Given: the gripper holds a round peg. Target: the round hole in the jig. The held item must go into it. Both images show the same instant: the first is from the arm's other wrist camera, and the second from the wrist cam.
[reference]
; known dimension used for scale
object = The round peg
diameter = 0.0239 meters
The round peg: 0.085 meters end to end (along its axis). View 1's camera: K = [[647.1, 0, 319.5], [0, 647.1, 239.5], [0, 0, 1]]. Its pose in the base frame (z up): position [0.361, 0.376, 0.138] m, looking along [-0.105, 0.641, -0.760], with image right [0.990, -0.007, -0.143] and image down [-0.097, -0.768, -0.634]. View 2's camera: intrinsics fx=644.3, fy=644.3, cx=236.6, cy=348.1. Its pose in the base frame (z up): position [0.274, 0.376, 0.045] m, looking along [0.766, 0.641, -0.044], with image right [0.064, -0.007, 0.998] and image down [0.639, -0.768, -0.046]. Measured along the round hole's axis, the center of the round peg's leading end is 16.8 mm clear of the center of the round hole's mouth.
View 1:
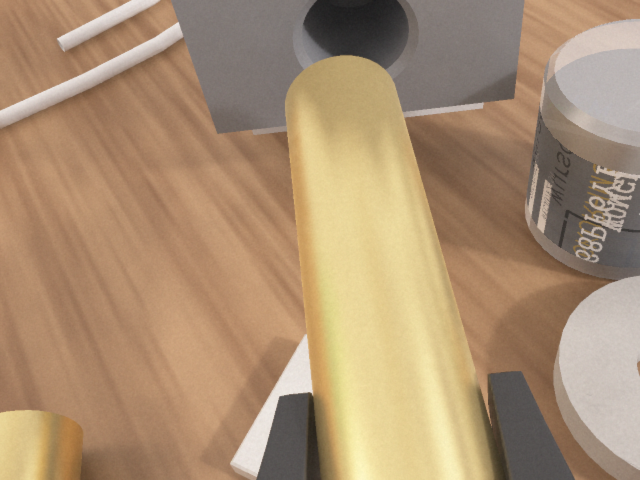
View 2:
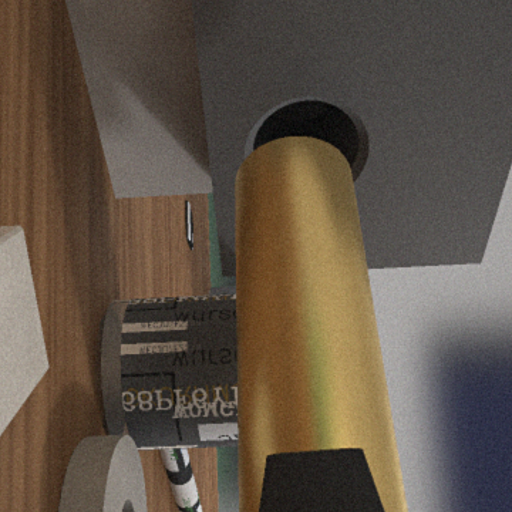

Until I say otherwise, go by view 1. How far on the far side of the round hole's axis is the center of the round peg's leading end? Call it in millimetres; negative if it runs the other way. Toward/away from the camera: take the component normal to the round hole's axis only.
4.3
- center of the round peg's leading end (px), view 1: (341, 104)
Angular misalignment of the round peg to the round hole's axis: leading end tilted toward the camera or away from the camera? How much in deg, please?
0 deg
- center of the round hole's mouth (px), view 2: (306, 154)
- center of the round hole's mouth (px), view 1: (355, 39)
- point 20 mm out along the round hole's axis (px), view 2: (313, 210)
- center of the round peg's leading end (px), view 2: (293, 185)
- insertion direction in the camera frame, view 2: [-0.01, -0.77, 0.64]
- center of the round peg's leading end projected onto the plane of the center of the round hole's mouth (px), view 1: (339, 57)
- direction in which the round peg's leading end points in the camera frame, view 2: [-0.01, -0.82, 0.57]
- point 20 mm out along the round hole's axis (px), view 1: (359, 95)
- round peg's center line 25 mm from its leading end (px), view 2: (301, 277)
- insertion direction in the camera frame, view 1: [-0.01, -0.77, 0.64]
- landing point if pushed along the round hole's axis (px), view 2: (288, 139)
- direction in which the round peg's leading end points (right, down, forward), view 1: [-0.10, -0.76, 0.65]
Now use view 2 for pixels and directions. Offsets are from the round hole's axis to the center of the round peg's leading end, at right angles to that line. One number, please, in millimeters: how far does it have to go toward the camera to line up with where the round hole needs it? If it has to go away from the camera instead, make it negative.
-4.7 mm
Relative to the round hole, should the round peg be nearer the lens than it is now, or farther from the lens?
Farther
